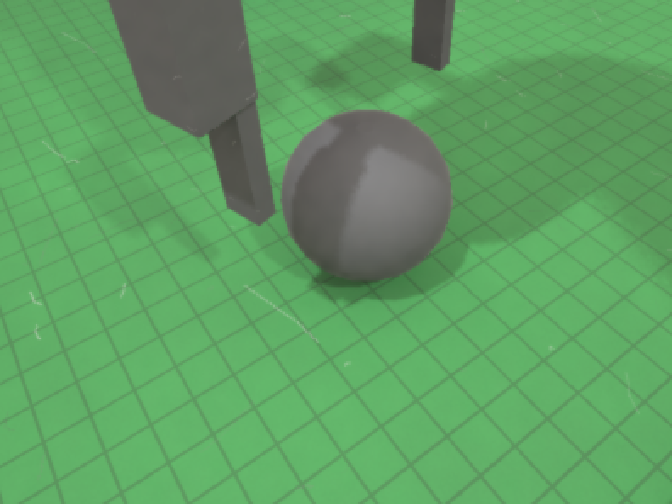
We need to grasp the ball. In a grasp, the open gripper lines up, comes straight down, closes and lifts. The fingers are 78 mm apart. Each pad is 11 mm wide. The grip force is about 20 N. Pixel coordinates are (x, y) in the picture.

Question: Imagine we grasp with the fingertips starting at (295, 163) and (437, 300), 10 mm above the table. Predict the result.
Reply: It's held firmly, and lifts cleanly.
